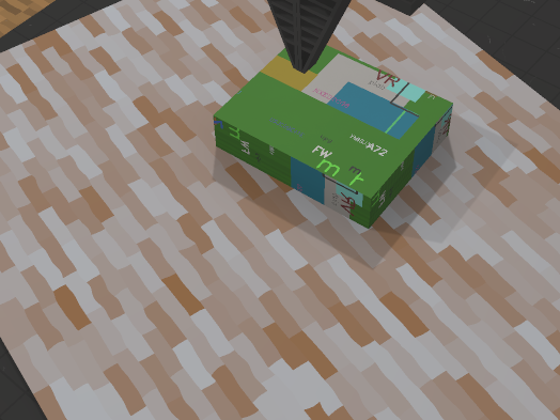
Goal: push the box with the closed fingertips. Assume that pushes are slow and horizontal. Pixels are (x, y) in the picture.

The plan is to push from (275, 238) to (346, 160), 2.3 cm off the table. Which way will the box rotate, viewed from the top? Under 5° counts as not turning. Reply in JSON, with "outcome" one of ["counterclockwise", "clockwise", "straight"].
{"outcome": "counterclockwise"}
